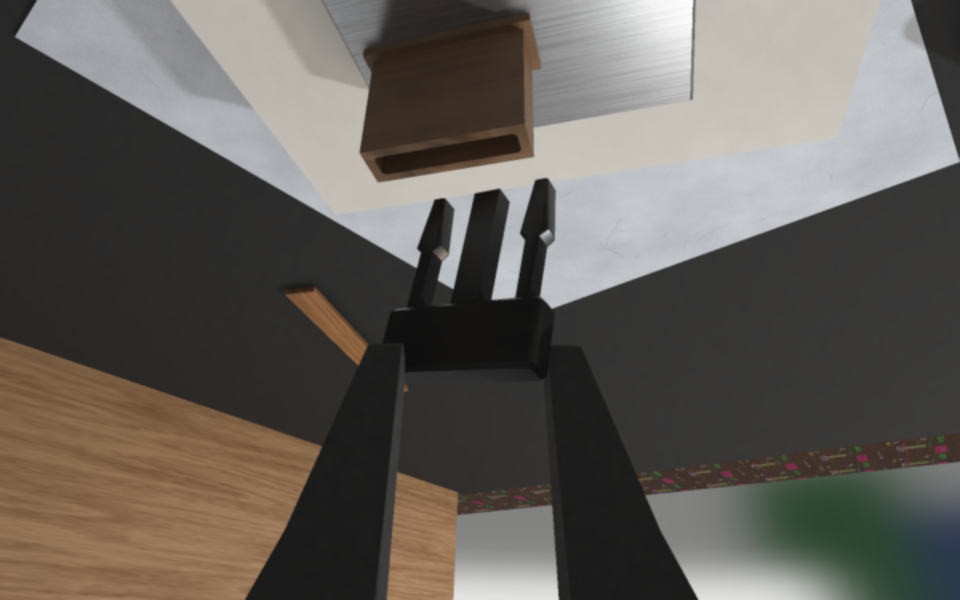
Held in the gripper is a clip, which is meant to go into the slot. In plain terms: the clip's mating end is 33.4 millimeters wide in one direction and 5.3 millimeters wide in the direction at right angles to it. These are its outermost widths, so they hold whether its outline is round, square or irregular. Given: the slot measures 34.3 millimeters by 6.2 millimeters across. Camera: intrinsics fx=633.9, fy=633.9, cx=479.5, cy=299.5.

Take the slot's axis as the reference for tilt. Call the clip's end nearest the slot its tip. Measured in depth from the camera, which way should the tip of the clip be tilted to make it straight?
Away from the camera

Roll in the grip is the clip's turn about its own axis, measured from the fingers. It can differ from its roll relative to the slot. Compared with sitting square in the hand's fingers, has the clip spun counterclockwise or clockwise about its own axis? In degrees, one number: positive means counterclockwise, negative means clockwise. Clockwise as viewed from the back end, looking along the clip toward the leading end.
29

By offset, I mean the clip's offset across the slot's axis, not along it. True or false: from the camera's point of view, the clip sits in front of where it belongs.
False

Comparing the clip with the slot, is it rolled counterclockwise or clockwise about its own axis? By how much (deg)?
Counterclockwise, 13 degrees

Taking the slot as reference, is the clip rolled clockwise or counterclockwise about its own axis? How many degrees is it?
Counterclockwise, 13 degrees
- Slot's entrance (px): [446, 155]
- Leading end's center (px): [492, 195]
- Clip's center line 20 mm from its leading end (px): [477, 269]
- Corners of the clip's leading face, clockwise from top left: [433, 199], [547, 177], [556, 191], [444, 212]
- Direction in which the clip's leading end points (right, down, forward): [0.17, -0.87, 0.45]
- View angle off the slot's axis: 48 degrees
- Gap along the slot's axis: 7.7 mm
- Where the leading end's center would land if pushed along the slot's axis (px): [493, 170]
